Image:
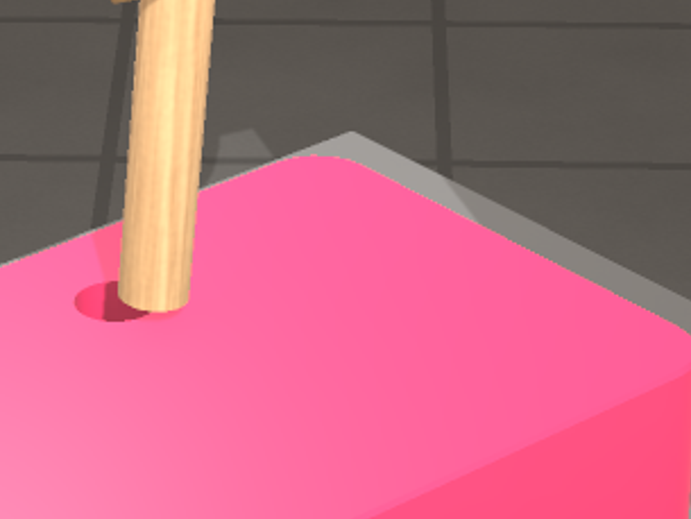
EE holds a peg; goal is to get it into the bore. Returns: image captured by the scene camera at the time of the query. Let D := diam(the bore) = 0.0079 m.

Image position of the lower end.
(153, 295)
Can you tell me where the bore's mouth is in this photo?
(116, 301)
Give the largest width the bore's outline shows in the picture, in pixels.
84
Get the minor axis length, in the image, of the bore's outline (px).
40
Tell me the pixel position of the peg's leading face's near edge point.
(153, 311)
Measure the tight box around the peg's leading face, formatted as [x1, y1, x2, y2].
[117, 278, 188, 311]
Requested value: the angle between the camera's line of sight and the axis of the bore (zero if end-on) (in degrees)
61
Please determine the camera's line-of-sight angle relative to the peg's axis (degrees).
63
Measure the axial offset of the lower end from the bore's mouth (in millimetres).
2.3
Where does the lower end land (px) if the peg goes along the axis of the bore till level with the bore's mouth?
(153, 317)
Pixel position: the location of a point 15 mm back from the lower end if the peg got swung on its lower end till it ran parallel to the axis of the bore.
(151, 149)
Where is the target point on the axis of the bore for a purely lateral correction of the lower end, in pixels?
(115, 279)
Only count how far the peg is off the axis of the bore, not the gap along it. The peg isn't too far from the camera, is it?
No, it isn't.
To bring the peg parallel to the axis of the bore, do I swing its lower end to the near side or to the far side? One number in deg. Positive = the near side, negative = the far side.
-2
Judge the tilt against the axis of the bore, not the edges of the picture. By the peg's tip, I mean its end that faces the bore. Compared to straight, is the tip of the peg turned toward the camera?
Yes
